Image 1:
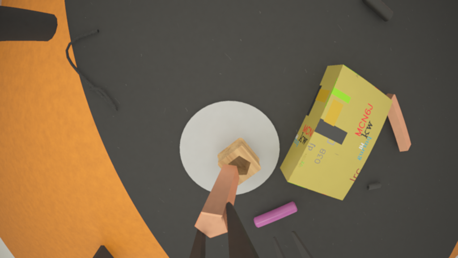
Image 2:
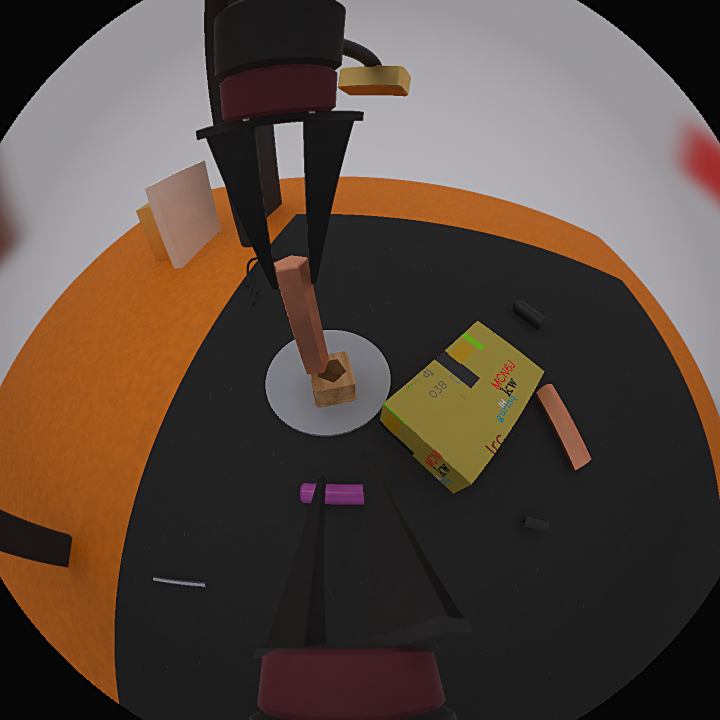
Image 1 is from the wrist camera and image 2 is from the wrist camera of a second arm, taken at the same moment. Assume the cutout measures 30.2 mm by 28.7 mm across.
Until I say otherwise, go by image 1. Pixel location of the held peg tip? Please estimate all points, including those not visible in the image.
(229, 173)

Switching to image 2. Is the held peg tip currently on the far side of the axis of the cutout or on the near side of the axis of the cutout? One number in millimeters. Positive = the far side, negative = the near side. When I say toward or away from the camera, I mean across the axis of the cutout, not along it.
3

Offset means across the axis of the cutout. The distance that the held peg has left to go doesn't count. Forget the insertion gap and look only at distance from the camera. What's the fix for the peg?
Move it toward the camera.

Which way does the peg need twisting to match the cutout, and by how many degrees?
Clockwise, 27.9°

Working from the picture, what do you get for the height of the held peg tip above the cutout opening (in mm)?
7 mm

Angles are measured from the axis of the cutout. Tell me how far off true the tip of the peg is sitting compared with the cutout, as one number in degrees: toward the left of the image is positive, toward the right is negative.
-4.1°

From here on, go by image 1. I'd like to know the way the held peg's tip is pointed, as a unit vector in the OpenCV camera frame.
[0.13, -0.19, 0.97]

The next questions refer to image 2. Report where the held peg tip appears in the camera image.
(316, 365)

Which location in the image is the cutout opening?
(331, 370)

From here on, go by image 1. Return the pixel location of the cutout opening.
(239, 166)

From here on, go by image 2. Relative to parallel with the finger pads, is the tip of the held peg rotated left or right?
Right

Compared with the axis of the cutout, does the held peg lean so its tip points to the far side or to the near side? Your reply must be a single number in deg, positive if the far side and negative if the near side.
-7.3

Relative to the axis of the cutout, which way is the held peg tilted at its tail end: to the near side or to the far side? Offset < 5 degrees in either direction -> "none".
Far side

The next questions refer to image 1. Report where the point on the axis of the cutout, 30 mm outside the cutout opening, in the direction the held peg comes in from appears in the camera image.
(240, 176)

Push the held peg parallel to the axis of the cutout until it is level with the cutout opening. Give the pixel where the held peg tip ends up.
(229, 170)

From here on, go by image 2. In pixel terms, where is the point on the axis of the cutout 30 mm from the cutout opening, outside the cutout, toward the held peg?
(328, 351)

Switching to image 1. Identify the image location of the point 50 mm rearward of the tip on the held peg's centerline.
(223, 190)

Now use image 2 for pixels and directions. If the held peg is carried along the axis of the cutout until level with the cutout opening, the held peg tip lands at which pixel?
(316, 369)

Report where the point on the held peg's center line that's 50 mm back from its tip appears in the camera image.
(305, 327)
